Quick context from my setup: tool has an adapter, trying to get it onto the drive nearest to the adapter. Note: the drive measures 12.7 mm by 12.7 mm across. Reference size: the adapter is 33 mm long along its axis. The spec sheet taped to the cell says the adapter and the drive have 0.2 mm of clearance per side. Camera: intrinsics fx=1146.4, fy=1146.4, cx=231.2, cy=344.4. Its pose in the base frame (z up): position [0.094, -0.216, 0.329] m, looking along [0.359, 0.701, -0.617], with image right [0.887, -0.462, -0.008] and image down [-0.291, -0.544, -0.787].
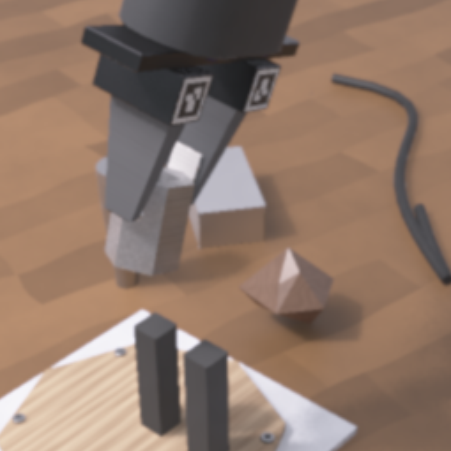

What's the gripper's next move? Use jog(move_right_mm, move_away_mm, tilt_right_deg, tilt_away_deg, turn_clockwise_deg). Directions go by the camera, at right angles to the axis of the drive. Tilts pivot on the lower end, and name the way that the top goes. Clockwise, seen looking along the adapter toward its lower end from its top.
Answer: jog(3.6, 4.5, -13, -13, 0)

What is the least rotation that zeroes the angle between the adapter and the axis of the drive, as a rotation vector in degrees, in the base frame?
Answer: [7, -17, 0]

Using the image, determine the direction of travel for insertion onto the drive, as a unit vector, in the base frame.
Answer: [0.00, 0.00, -1.00]

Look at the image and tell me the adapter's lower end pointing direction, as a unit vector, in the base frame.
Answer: [-0.29, -0.11, -0.95]

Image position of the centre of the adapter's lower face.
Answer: [141, 261]

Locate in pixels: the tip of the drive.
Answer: [155, 325]

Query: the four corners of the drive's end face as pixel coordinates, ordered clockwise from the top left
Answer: [132, 326], [154, 311], [178, 324], [155, 339]

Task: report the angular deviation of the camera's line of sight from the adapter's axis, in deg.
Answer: 69

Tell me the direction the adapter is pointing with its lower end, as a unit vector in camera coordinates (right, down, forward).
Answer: [-0.20, 0.89, 0.40]

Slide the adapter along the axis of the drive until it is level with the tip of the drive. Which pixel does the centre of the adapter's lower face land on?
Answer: [146, 332]
